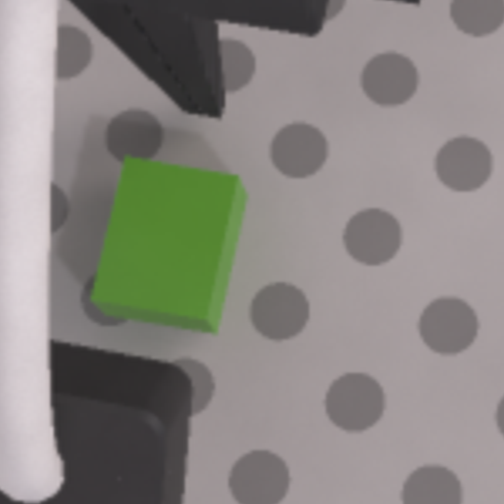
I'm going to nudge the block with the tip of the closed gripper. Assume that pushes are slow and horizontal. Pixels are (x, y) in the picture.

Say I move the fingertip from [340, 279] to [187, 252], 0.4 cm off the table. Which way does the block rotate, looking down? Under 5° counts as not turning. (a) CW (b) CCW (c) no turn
c
